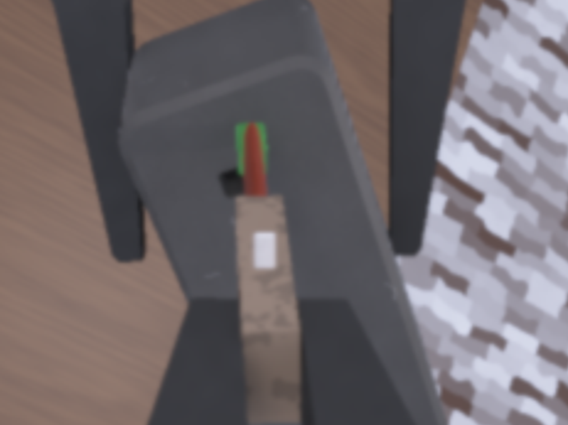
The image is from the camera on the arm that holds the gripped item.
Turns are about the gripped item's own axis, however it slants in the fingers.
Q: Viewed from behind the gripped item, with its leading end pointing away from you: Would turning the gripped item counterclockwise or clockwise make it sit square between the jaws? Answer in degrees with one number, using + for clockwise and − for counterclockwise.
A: 3
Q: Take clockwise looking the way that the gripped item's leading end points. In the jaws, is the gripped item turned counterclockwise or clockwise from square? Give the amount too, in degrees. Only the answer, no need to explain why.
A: 3° counterclockwise
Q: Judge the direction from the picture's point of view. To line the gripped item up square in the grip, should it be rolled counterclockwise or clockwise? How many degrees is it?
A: 3° clockwise
